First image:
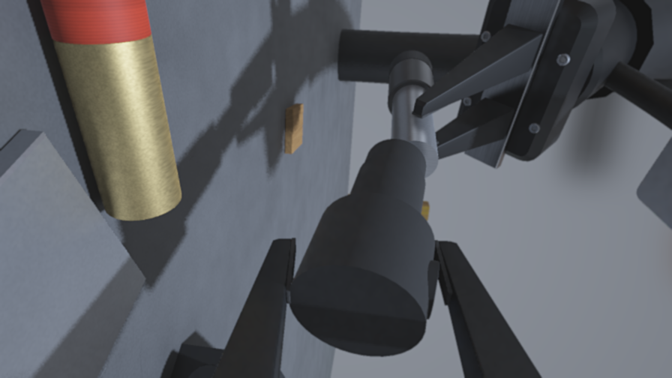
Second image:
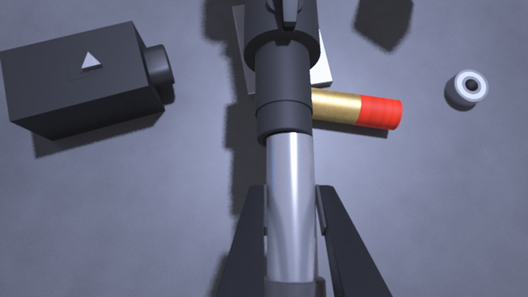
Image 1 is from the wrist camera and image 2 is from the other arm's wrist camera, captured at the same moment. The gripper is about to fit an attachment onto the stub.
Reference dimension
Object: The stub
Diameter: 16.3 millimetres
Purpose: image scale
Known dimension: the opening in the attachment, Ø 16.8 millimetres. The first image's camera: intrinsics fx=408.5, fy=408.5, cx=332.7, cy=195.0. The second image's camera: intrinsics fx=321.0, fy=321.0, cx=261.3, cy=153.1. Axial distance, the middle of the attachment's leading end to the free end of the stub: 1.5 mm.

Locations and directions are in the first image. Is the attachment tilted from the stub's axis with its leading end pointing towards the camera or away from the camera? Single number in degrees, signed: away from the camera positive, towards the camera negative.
1.1
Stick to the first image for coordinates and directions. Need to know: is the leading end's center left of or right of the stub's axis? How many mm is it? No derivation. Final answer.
6 mm left
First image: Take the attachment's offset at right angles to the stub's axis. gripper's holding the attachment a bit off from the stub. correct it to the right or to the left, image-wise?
to the right
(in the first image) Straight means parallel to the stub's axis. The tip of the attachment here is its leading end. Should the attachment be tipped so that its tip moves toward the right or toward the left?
Its tip should move toward the left.
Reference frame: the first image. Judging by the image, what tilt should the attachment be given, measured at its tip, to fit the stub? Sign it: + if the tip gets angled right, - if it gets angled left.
-7.7°
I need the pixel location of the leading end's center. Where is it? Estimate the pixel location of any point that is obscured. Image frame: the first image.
(395, 164)
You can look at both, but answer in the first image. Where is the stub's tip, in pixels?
(413, 161)
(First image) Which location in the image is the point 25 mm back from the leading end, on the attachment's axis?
(383, 210)
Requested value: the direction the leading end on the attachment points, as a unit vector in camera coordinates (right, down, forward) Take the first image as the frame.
[0.26, -0.60, 0.76]
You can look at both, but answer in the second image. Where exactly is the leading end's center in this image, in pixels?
(284, 140)
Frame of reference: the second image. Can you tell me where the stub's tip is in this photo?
(289, 139)
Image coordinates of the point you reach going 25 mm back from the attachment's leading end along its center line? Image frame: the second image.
(282, 82)
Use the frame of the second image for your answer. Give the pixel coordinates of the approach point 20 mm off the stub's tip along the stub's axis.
(288, 86)
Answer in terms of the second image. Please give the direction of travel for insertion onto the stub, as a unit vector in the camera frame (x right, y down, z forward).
[0.00, 0.97, -0.23]
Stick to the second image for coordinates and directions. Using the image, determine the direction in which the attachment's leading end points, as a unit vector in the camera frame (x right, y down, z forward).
[0.00, 0.93, -0.36]
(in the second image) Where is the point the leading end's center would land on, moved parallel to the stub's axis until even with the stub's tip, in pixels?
(284, 144)
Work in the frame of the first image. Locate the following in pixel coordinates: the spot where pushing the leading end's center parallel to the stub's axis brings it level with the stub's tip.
(395, 162)
